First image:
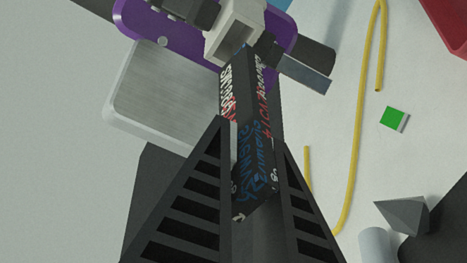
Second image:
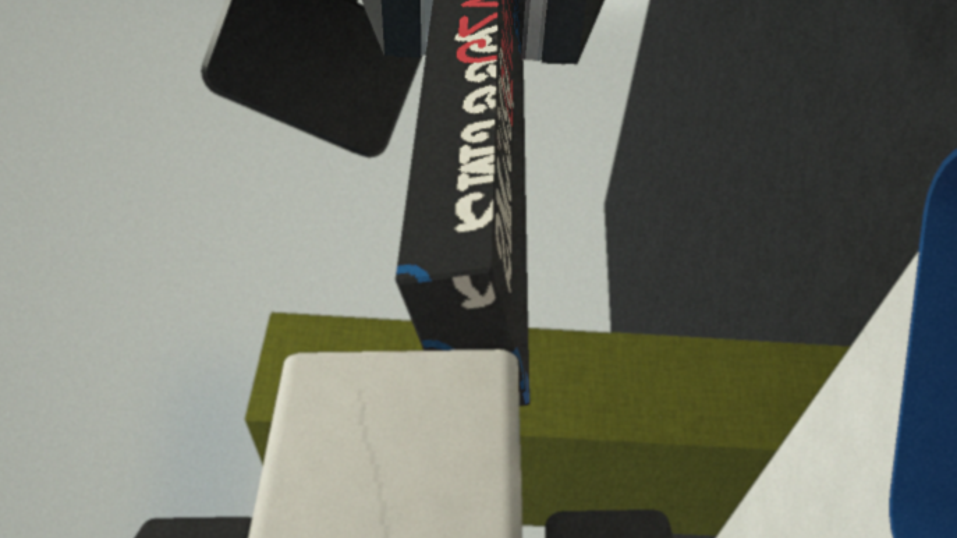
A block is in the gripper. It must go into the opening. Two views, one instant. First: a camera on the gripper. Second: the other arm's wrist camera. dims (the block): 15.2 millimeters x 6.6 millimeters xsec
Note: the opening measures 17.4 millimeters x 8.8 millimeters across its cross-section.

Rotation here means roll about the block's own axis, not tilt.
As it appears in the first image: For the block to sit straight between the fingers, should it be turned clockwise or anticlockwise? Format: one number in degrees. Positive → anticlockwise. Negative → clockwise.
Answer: 14
